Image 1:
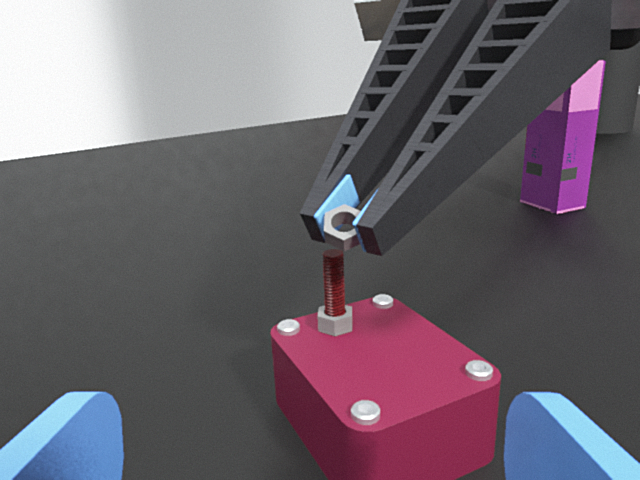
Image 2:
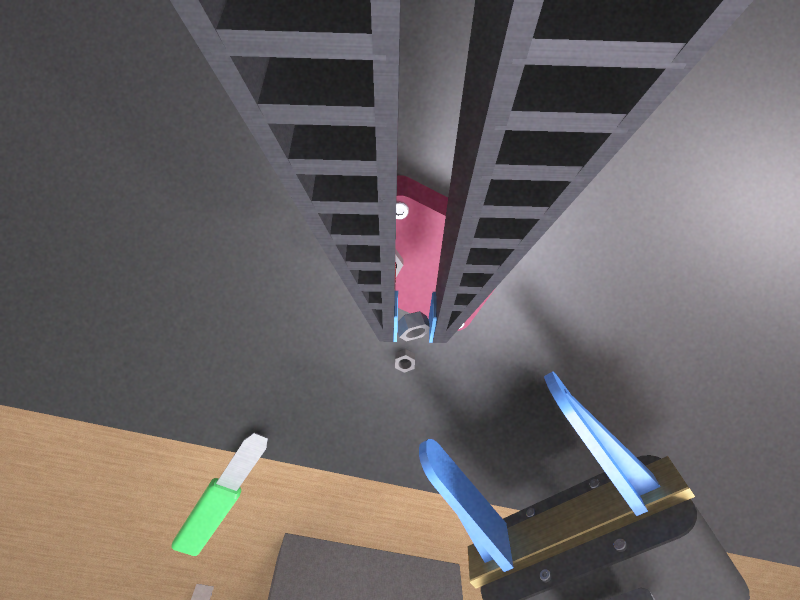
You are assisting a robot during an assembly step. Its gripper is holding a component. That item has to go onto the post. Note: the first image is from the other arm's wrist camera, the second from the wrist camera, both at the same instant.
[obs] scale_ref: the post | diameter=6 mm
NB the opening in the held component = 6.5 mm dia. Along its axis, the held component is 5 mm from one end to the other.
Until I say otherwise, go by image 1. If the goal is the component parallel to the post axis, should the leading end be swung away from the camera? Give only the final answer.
no
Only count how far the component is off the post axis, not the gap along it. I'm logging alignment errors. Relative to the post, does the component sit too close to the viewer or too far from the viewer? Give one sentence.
It sits too close to the viewer.
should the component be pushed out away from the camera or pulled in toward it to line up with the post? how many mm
pushed out away from the camera, 9 mm
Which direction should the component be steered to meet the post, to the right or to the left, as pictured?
It should be steered to the left.
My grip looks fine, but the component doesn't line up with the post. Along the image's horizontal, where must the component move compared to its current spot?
To the left of it.
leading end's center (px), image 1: (344, 234)
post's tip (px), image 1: (332, 252)
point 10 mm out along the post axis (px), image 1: (331, 217)
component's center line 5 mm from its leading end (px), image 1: (344, 221)
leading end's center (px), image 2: (410, 319)
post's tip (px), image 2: (386, 290)
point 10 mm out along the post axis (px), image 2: (386, 307)
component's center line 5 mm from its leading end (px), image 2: (415, 332)
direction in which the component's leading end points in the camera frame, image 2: [-0.29, -0.84, 0.46]
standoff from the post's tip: 9 mm
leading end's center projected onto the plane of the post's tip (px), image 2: (410, 305)
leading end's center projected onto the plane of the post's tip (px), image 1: (345, 265)
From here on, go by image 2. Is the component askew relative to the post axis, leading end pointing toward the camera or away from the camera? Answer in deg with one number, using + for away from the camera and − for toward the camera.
-29
